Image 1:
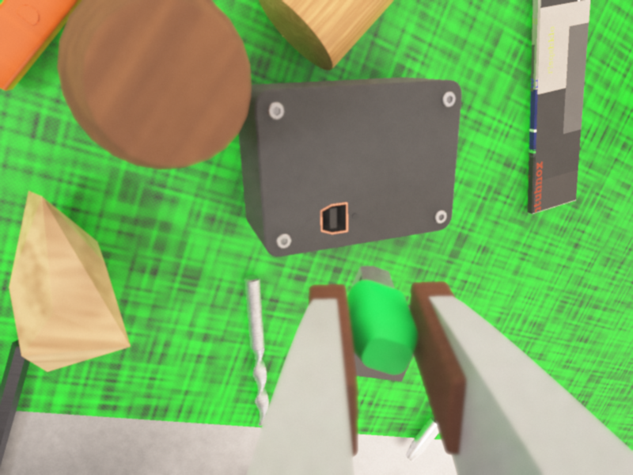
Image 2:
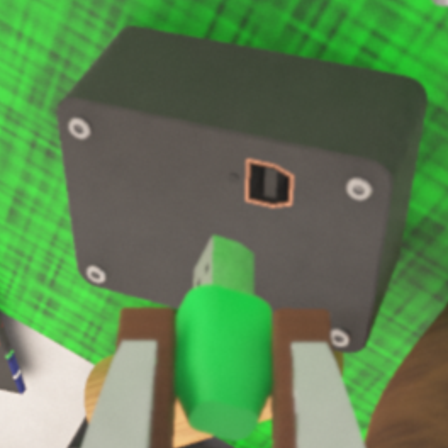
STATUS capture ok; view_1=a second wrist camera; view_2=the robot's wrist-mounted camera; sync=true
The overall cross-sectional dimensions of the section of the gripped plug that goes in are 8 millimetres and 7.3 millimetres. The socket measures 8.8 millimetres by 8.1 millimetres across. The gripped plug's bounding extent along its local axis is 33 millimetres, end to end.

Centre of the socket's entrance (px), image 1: [334, 219]
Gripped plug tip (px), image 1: [369, 279]
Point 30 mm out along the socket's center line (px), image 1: [378, 254]
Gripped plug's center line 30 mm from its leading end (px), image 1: [385, 347]
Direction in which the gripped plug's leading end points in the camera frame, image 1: [0.00, -0.36, 0.93]
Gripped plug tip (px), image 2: [224, 258]
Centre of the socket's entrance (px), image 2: [269, 185]
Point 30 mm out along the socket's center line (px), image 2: [211, 292]
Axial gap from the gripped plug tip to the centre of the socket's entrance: 29 mm
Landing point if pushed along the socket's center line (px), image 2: [281, 155]
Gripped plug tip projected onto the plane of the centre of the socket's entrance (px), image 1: [329, 241]
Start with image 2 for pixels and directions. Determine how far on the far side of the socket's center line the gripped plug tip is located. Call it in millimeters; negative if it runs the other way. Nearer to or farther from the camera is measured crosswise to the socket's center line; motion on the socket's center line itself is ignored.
-7
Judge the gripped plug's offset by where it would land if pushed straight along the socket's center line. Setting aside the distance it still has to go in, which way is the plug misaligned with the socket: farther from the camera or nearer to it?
Nearer
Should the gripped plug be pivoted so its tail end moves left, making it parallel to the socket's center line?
Yes
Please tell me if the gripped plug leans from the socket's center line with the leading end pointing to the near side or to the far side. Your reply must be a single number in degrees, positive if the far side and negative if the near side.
7
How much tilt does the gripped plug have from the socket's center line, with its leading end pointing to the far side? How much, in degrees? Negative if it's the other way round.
7
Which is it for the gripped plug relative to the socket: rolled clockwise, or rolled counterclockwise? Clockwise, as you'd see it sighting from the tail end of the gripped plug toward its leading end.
Clockwise
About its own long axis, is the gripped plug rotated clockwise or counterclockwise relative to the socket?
Clockwise
